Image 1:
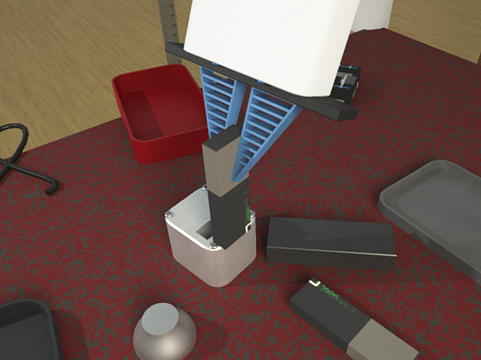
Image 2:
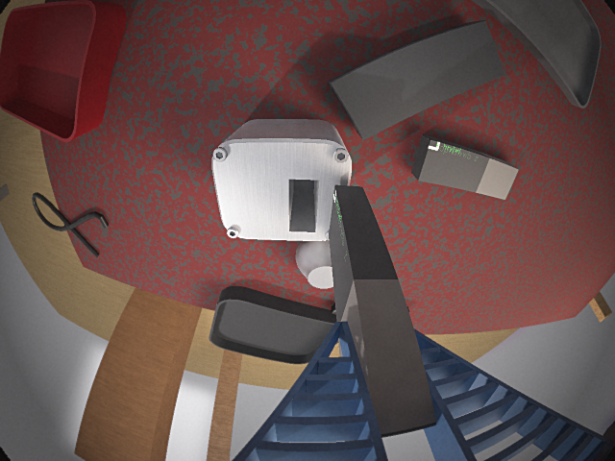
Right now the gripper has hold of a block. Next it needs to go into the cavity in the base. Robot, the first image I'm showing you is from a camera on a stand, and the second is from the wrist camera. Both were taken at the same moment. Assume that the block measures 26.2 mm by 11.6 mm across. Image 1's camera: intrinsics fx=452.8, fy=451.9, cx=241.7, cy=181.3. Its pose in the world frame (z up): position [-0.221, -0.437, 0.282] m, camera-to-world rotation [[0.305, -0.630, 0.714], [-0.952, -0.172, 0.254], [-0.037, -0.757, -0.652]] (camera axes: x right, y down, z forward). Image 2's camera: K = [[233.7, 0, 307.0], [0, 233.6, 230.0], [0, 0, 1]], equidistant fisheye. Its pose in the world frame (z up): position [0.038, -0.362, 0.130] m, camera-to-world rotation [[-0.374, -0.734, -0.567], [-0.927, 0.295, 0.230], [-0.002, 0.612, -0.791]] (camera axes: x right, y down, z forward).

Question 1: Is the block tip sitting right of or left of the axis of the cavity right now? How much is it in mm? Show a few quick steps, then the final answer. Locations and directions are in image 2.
Tip at [344, 212], cavity at [303, 207]
Gap along the axis ≈ 2.1 mm
Pushed straight in, it lands at [343, 209]
Its miss has a component of 40.5 px right
Scale that way ≈ 2.28 px/mm
Offset = 40.5 / 2.28 = 17.8 mm
Final answer: 17.8 mm right

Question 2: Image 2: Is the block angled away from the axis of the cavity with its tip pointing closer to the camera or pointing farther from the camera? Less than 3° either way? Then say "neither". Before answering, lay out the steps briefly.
If it were straight, the block would be seen about 34° from end-on
It's seen about 34° from end-on
Its back end leans 34 - 34 = 0°
Final answer: neither

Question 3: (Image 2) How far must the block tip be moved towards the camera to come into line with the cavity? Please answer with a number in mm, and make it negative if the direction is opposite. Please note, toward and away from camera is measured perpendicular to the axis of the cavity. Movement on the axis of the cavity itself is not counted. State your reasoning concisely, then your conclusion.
Image 2: tip at [344, 212], cavity at [303, 207]
Image 1: tip at [232, 235], cavity at [214, 225]
Let g be the gap along the axis, d the offset away from image 2's camera, and s the offset to the right in image 2
s ≈ 17.8 mm
In image 2 it looks 1.4 mm out along the axis: 0.53 g + 0.84 d - 0.14 s = 1.4
In image 1 it looks -8.5 mm out along the axis: 0.7 g - 0.55 d - 0.46 s = -8.5
Solving: g = 2.1 mm, d = 3.3 mm
Final answer: 3.3

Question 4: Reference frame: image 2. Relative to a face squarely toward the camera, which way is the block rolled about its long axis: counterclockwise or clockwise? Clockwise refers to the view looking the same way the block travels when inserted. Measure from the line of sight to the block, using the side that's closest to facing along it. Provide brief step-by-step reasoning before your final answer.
Across its tip, its midline runs from [331, 211] to [357, 213]
Square to the camera, that would run from [331, 215] to [357, 209]
So it's rolled about 19° clockwise
Final answer: clockwise
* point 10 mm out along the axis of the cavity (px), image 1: [213, 215]
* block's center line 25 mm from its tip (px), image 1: [230, 210]
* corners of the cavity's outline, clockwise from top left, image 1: [195, 231], [221, 211], [233, 218], [207, 240]
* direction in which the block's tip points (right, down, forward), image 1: [0.04, 0.76, 0.65]
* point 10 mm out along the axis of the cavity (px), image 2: [302, 220]
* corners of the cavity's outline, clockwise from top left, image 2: [288, 179], [319, 180], [315, 232], [289, 231]
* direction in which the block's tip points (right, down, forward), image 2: [0.00, -0.61, 0.79]
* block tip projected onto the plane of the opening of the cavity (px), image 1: [232, 237]
